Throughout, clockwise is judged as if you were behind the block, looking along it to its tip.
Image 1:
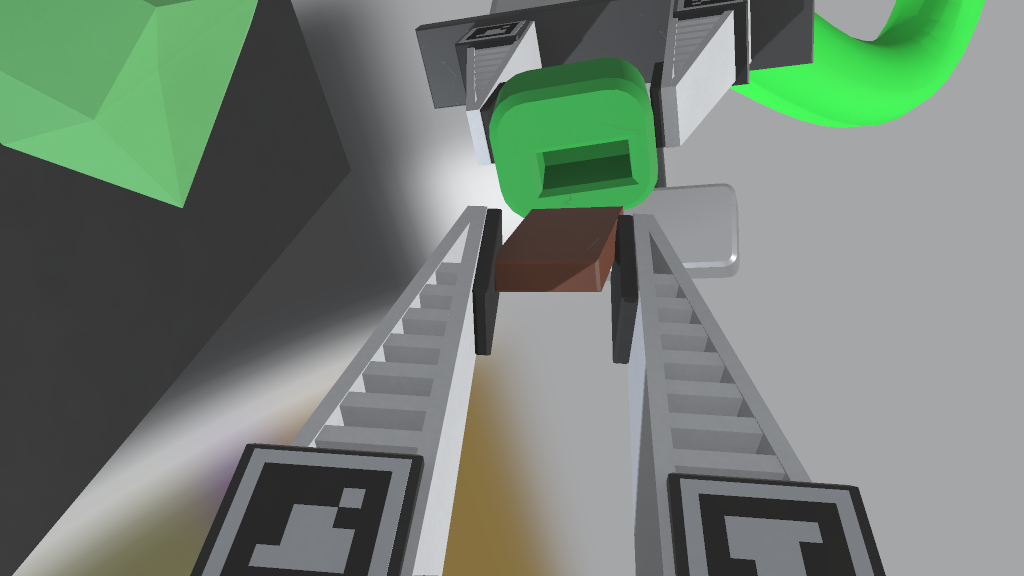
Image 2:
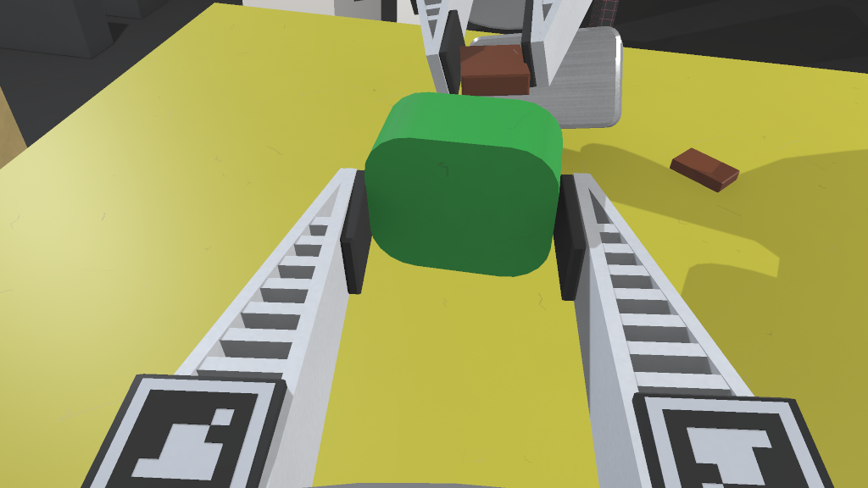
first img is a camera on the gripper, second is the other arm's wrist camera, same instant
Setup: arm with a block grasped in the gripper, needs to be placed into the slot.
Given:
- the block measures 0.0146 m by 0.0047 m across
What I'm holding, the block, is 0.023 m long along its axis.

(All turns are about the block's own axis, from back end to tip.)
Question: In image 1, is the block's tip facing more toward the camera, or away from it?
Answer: away
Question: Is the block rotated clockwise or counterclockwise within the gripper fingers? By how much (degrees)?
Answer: counterclockwise, 9°
